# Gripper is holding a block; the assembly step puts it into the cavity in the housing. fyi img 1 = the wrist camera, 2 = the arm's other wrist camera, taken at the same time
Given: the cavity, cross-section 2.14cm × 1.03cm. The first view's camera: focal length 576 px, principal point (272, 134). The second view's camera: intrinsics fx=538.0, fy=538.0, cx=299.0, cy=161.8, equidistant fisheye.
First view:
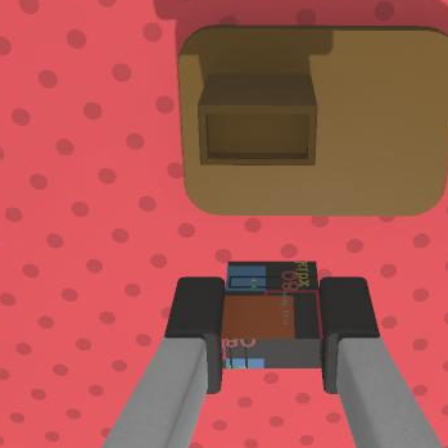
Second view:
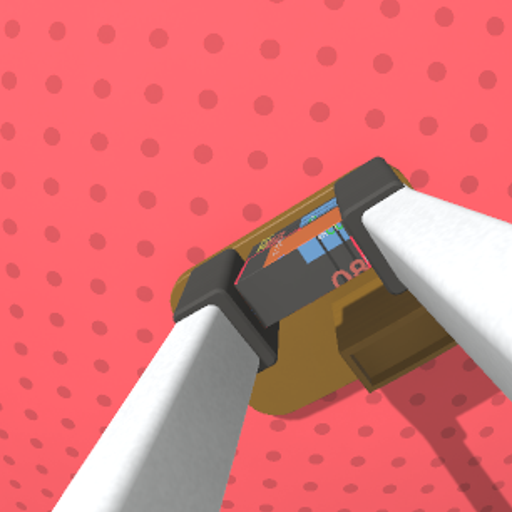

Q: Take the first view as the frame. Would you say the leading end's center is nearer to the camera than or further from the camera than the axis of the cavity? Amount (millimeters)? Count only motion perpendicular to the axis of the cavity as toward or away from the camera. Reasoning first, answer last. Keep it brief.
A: The first view: leading end at (272, 275), cavity at (257, 136)
The second view: leading end at (308, 238), cavity at (404, 348)
Let g be the gap along the axis, d the offset away from the first view's camera, and s the offset to the right in the first view
s ≈ 3.9 mm
In the first view it looks 31.6 mm out along the axis: 0.39 g + 0.92 d - 0.04 s = 31.6
In the second view it looks -25.5 mm out along the axis: 0.57 g - 0.81 d + 0.16 s = -25.5
Solving: g = 2.0 mm, d = 33.7 mm
So: Further, 33.7 mm
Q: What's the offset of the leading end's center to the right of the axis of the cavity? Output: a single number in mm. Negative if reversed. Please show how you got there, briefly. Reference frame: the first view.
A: Leading end at (272, 275), cavity at (257, 136)
Gap along the axis ≈ 1.8 mm
Pushed straight in, it lands at (272, 270)
Its miss has a component of 17.5 px to the right
Scale that way ≈ 4.51 px/mm
Offset = 17.5 / 4.51 = 3.9 mm
So: 3.9
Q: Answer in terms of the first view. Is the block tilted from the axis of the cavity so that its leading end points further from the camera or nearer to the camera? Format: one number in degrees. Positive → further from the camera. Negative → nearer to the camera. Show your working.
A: If it were straight, the block would be seen about 36° from end-on
It's seen about 43° from end-on
Its tail end leans 43 - 36 = 7° further from the camera, so its leading end points nearer to the camera
So: -7
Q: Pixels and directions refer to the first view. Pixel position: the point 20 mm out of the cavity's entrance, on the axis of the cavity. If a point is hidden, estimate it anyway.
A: (254, 180)
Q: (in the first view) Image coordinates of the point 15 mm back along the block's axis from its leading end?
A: (272, 326)
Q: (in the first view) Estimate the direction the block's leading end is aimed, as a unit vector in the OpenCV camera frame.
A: [0.00, -0.49, 0.87]
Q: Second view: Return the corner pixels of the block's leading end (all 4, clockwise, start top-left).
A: (253, 246), (340, 192), (365, 230), (277, 282)
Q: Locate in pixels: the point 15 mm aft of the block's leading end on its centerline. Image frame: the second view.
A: (304, 262)
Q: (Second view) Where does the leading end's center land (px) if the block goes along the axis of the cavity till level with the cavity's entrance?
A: (308, 235)
